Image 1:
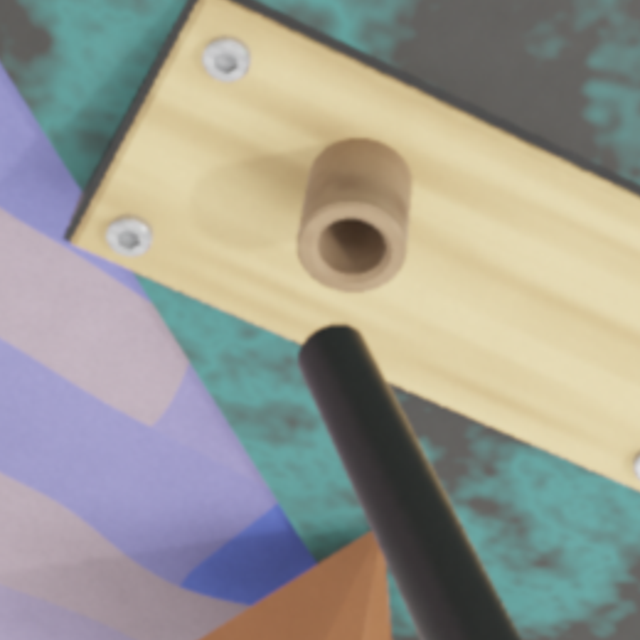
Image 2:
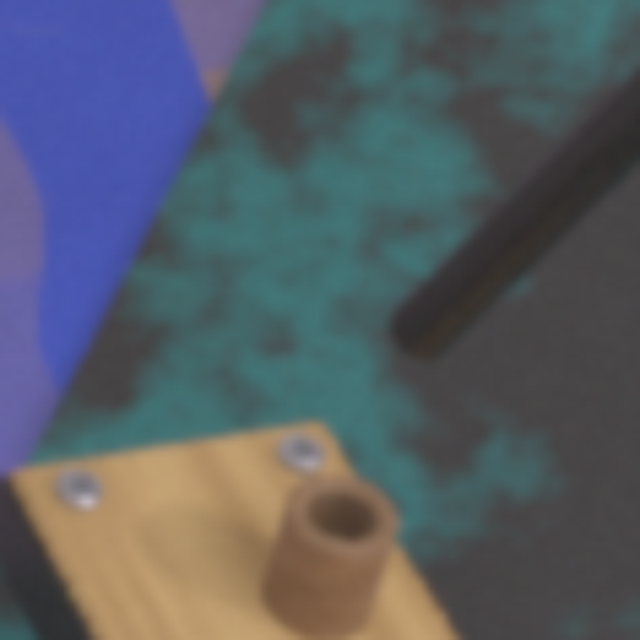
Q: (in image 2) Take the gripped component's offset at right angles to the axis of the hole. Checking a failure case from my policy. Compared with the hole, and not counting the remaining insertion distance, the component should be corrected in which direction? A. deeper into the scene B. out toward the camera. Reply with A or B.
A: B
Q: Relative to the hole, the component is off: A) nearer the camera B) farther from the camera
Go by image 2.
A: B
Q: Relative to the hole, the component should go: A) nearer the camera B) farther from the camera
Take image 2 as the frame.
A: A
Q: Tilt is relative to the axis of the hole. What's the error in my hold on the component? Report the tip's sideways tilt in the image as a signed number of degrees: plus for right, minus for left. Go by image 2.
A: -20°
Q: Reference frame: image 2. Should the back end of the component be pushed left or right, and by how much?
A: Left, 20°
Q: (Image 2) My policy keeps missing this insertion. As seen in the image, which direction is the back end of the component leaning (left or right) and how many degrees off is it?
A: Right, 20 degrees
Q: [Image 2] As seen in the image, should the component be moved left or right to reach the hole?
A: Left
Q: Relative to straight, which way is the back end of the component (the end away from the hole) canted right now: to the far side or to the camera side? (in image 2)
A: Camera side
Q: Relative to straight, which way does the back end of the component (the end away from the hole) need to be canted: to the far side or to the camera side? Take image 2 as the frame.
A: Far side
